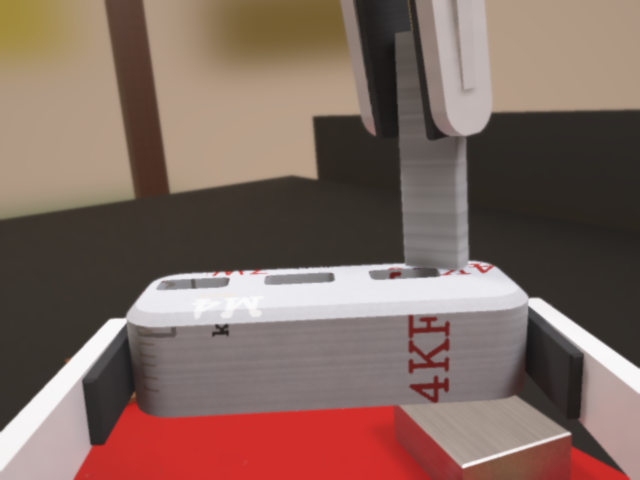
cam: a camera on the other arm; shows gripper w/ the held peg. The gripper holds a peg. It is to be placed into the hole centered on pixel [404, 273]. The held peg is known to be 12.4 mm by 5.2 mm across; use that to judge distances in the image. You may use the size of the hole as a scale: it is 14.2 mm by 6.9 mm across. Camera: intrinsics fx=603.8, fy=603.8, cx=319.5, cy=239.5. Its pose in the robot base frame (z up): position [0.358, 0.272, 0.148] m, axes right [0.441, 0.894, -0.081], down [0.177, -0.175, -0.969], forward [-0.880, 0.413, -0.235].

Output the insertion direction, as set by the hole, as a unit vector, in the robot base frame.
[-0.02, -0.04, -1.00]
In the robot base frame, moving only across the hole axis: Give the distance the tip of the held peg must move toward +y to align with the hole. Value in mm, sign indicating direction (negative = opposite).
-8
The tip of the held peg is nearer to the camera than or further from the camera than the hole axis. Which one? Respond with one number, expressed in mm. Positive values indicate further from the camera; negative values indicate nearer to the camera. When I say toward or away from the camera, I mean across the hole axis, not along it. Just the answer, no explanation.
5
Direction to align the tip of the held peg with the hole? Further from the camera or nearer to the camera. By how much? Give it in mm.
5 mm nearer
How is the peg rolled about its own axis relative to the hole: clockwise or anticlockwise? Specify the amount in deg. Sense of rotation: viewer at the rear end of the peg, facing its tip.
36° clockwise
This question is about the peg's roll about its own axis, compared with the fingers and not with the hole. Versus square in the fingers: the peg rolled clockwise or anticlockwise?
anticlockwise
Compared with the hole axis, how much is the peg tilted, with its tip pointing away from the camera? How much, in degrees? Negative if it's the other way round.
-1
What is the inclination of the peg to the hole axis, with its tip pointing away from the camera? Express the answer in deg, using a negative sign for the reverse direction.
-1
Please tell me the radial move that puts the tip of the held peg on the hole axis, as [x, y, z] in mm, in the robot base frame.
[0.2, -8.1, 0.3]
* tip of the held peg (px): [436, 265]
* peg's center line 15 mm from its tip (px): [433, 193]
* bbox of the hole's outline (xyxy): [367, 267, 443, 280]
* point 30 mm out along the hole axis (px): [403, 122]
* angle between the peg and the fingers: 7°
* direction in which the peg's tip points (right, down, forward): [0.07, 0.98, 0.21]
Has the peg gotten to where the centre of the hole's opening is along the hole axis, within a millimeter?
yes
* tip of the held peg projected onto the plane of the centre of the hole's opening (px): [436, 267]
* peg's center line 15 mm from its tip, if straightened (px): [437, 193]
